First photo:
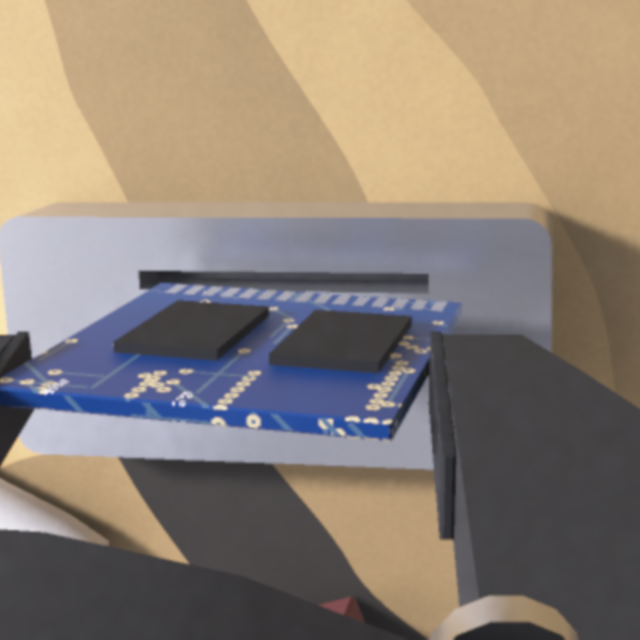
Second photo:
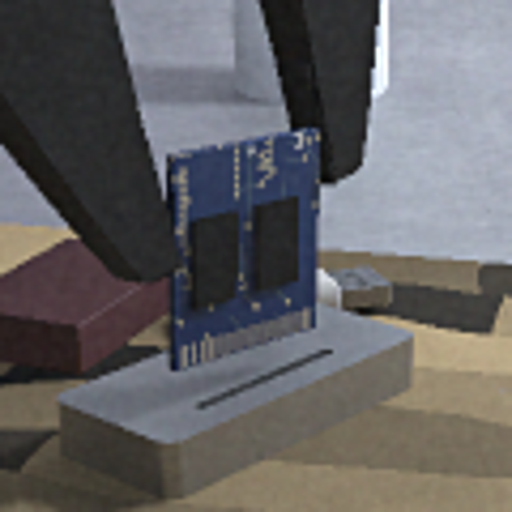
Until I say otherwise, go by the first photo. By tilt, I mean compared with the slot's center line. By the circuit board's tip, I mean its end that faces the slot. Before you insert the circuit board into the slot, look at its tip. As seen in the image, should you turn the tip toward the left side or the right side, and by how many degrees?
The left side, 2.6 degrees
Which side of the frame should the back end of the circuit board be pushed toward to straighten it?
Right
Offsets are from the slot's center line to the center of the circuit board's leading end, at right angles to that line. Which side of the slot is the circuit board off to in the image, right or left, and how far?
Right, 5 mm
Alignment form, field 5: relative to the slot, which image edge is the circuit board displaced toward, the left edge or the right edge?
Right edge
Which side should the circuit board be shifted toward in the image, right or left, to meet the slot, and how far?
Left, 5 mm
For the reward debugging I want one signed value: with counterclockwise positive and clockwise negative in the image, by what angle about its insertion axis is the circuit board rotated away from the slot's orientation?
-2.3°
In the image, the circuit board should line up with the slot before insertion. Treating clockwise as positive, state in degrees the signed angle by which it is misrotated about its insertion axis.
+2.3°
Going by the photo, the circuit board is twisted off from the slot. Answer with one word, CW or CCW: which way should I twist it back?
CCW
